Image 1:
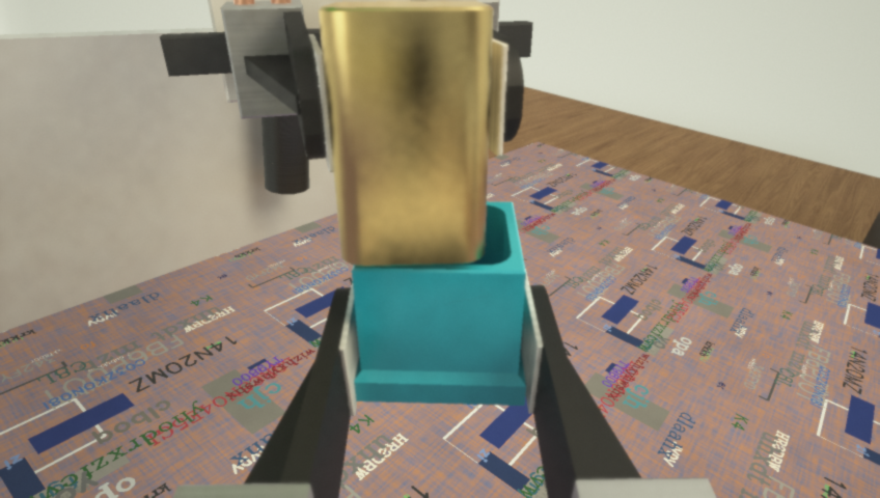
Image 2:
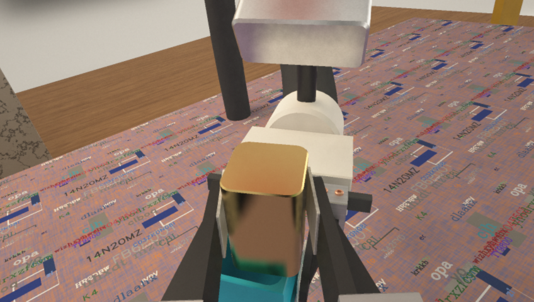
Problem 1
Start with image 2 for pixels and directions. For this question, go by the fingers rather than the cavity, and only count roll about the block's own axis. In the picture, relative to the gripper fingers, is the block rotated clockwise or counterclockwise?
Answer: It's rotated clockwise.
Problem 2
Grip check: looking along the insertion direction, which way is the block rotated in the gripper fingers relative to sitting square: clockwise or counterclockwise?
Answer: Clockwise
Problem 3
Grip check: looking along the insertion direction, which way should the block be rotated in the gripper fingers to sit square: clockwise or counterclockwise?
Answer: Counterclockwise
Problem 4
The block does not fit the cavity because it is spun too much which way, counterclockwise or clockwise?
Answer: counterclockwise
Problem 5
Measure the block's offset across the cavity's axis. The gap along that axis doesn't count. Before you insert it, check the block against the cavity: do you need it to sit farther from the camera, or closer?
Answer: Closer
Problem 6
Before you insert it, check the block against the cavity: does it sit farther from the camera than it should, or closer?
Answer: Farther
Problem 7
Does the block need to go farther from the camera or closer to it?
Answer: Closer to the camera, by 1 mm.
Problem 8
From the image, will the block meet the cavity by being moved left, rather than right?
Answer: Yes
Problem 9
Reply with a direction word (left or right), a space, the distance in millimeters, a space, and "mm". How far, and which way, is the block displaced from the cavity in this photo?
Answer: right 6 mm
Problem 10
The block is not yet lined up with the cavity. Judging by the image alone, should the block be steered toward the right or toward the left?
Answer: Toward the left
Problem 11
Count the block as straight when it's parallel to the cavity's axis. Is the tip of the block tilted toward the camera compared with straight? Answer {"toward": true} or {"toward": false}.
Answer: {"toward": false}
